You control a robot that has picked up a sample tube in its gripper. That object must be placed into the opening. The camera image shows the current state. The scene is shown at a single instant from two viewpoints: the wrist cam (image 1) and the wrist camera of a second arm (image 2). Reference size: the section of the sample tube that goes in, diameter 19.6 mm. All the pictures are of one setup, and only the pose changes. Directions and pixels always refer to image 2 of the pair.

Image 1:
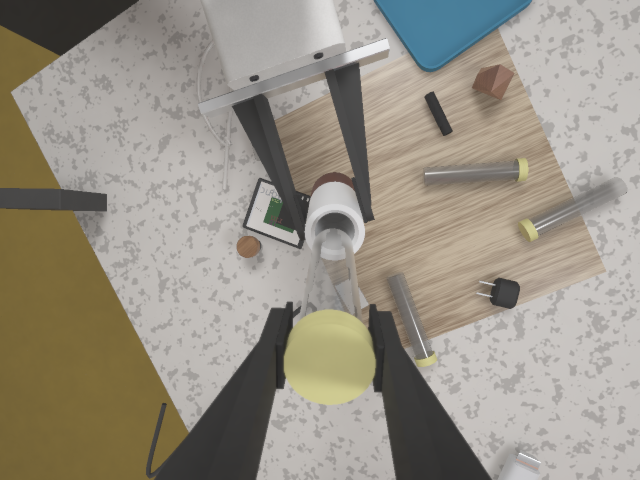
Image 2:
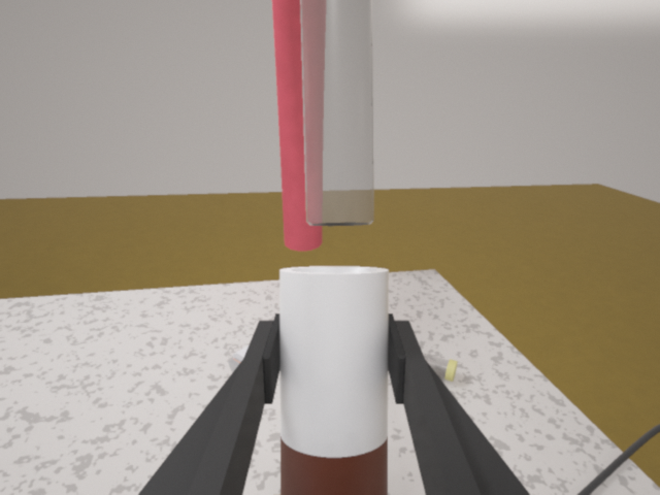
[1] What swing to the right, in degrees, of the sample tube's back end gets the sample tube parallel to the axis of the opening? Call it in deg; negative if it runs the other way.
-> 1.1

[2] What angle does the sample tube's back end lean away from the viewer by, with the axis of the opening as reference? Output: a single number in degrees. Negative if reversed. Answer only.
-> -5.2

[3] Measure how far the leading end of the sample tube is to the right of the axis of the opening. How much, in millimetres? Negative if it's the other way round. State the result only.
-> 1.7
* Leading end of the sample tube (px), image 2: (340, 224)
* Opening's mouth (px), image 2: (334, 269)
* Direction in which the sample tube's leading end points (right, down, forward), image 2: [0.02, 0.99, 0.12]

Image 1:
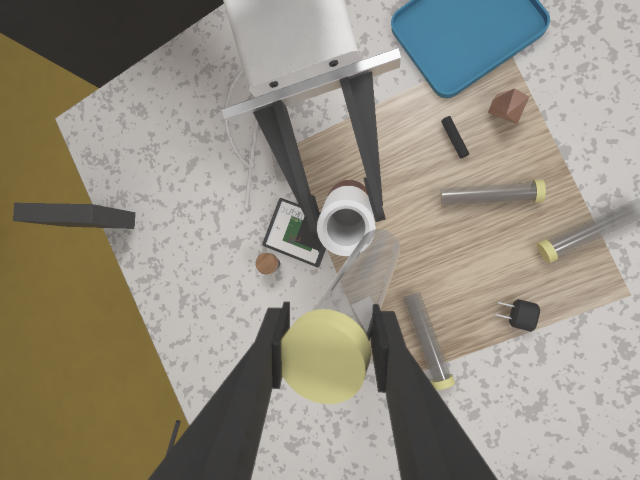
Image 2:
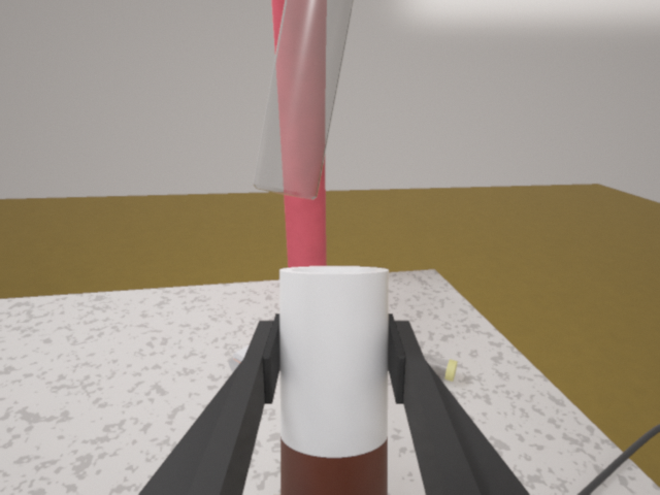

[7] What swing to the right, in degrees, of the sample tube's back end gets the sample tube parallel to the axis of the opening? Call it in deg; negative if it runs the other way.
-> -10.7

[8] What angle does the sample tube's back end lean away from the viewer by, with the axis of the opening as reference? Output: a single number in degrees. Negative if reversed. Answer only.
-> -3.8

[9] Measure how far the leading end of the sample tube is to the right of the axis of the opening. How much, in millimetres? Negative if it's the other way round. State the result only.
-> -14.5
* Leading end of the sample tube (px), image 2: (284, 194)
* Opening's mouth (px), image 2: (334, 269)
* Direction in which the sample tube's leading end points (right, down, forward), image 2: [-0.19, 0.98, 0.08]

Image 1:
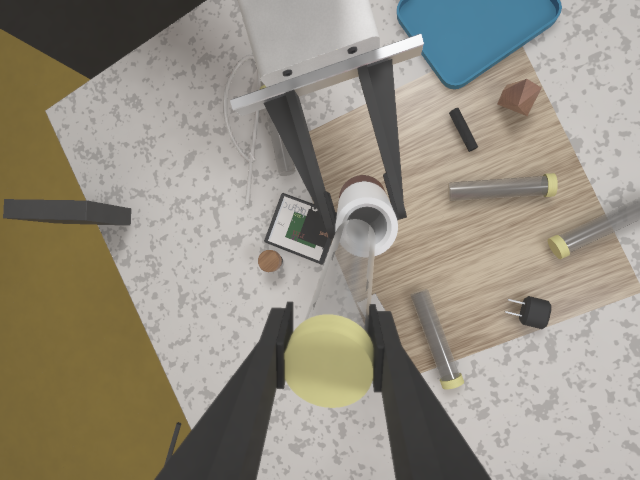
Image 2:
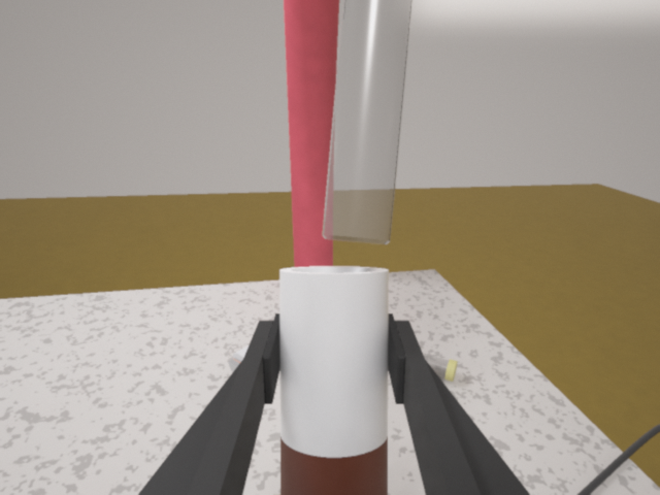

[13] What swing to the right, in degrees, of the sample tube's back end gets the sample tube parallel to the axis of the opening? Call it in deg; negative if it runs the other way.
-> -5.2

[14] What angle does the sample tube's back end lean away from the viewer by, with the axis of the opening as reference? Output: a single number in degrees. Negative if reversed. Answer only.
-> 1.3

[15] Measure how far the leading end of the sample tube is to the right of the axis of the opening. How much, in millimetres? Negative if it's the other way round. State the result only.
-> 6.2
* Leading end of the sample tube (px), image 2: (355, 241)
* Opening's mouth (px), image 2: (334, 269)
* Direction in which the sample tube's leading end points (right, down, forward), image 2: [-0.09, 1.00, 0.01]

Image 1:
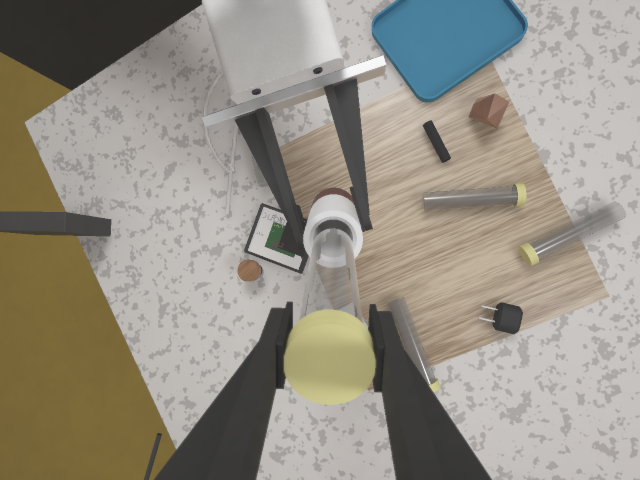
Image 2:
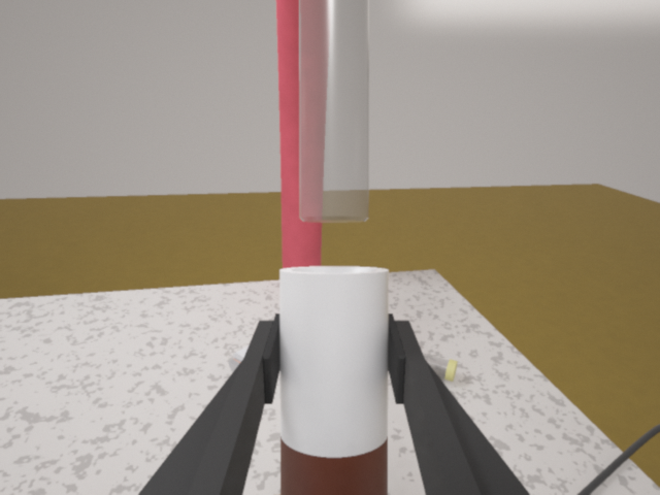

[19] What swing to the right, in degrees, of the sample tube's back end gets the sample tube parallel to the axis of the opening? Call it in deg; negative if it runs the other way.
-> 0.0

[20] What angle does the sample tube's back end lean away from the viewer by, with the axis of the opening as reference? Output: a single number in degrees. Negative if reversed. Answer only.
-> 0.0

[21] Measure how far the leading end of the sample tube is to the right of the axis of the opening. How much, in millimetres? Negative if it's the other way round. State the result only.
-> 0.0
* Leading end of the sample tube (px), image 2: (334, 221)
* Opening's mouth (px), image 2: (334, 269)
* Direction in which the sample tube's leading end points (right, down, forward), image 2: [0.00, 1.00, 0.03]

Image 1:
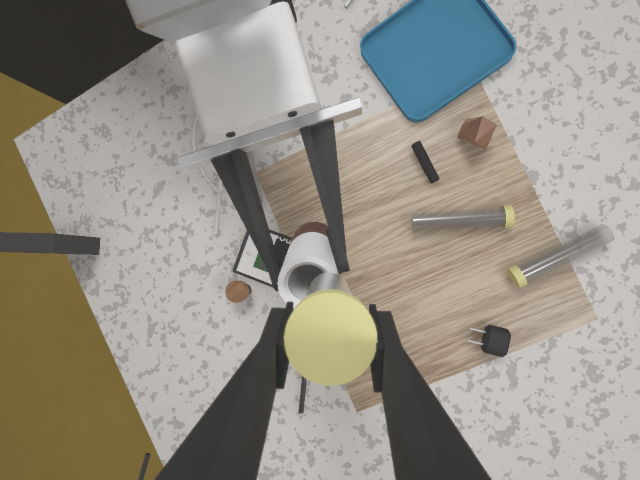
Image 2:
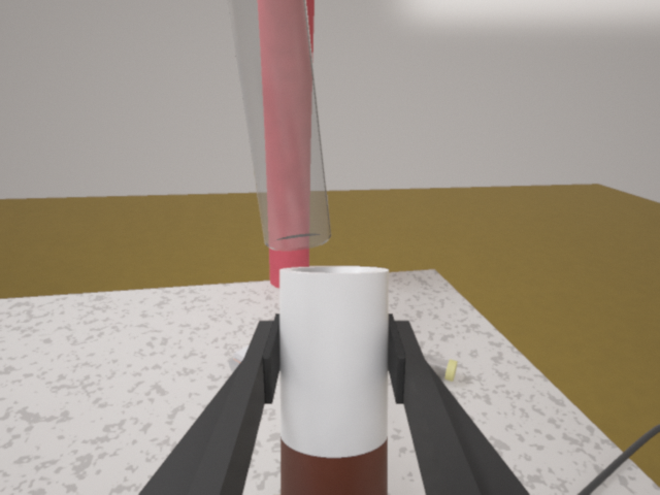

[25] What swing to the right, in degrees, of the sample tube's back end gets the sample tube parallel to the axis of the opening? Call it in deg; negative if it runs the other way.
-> 6.6

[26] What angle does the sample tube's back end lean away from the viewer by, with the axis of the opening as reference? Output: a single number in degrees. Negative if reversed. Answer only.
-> -15.1

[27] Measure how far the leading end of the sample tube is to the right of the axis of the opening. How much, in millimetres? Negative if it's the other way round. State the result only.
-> -10.2
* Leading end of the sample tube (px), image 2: (298, 241)
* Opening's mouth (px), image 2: (334, 269)
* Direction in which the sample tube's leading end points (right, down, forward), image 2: [0.10, 0.95, 0.29]
